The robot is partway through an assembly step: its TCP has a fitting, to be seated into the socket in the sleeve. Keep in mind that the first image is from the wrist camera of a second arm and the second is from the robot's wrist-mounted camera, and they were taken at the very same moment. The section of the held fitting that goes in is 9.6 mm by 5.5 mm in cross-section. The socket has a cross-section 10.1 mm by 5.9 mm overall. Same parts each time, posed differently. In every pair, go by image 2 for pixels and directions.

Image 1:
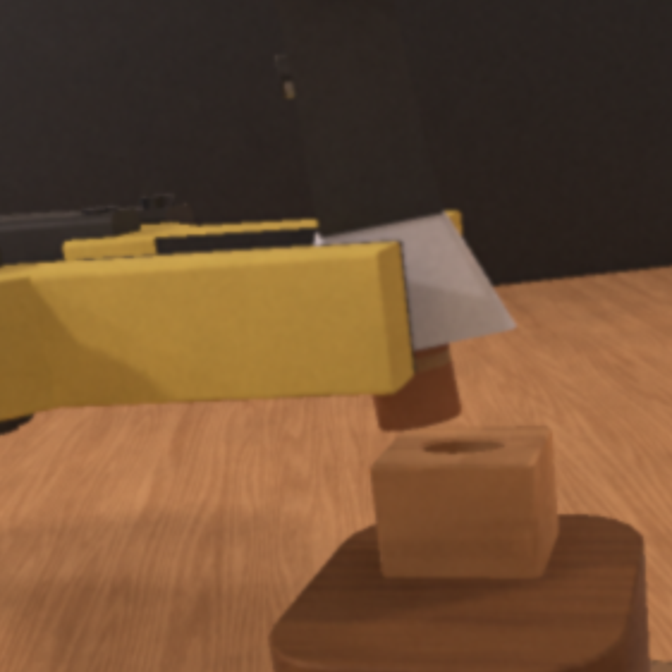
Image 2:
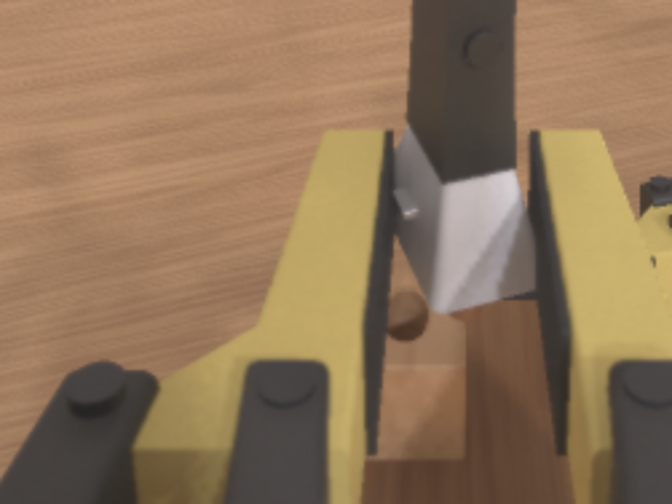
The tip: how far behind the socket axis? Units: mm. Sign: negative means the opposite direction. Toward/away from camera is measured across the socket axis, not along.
-3.0
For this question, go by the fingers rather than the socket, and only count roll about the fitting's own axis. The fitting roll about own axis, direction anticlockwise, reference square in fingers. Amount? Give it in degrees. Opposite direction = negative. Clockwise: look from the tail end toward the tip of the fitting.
+20
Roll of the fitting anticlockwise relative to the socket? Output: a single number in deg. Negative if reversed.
+20
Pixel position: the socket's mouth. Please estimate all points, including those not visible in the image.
(406, 312)
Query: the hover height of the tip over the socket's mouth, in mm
4.9 mm

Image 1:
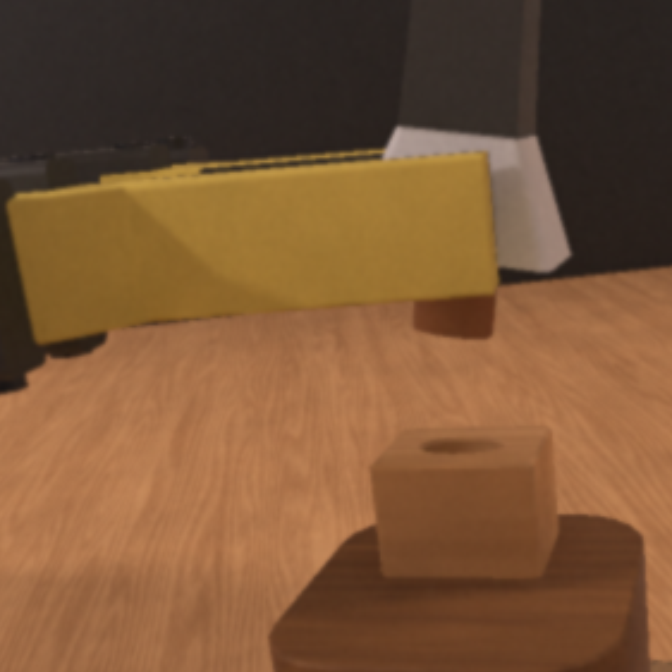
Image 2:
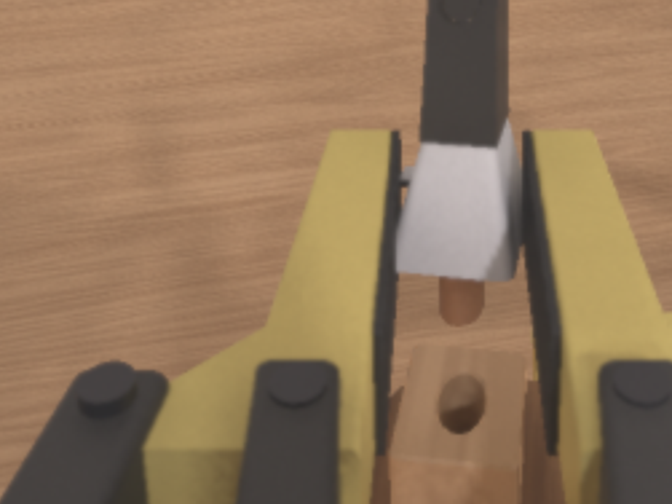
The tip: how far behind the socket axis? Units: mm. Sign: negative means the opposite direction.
0.0
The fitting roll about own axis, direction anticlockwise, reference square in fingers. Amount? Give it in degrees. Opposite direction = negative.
-9
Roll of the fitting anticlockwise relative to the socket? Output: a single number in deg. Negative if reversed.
-2
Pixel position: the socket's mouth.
(461, 400)
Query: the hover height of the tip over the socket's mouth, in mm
13.7 mm

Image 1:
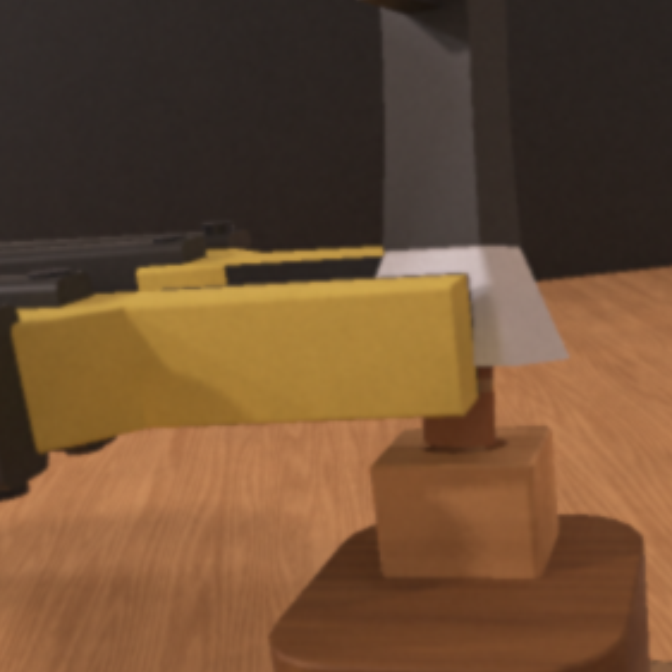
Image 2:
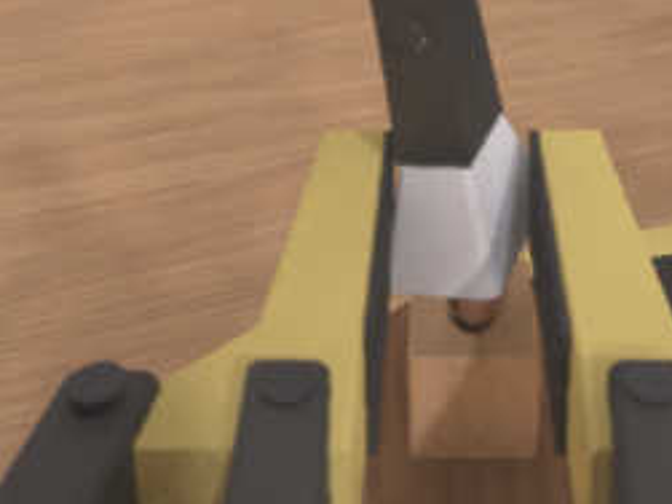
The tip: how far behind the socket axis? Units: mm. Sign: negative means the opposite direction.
0.0
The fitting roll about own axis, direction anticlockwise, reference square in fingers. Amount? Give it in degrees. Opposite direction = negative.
-20
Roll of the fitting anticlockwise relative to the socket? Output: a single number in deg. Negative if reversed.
-20
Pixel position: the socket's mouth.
(472, 303)
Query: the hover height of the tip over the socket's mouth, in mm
0.6 mm

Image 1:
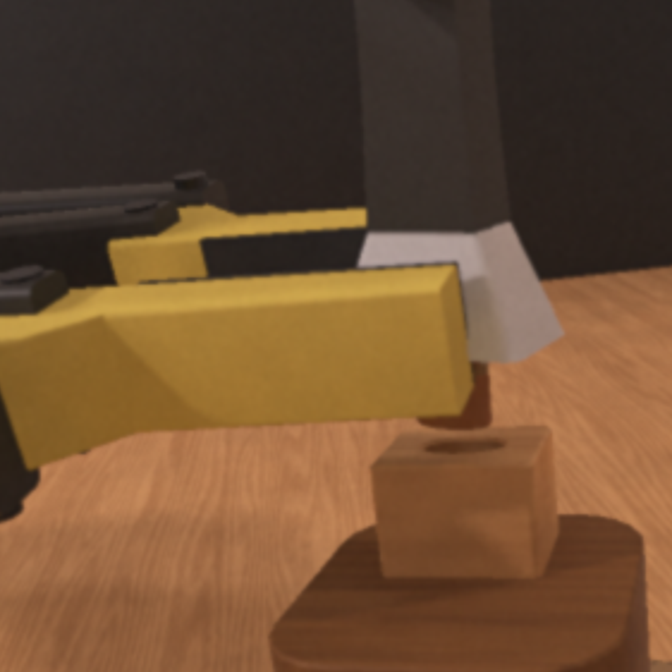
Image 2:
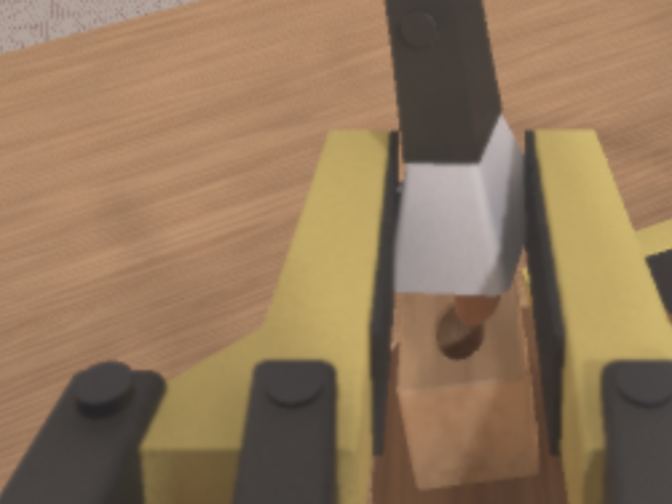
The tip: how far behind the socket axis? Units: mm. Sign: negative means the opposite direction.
-0.3
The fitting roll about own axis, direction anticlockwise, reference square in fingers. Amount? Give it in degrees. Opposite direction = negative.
-14
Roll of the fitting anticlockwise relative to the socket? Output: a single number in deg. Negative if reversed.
-14
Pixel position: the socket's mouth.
(459, 328)
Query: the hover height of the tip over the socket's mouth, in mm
3.6 mm
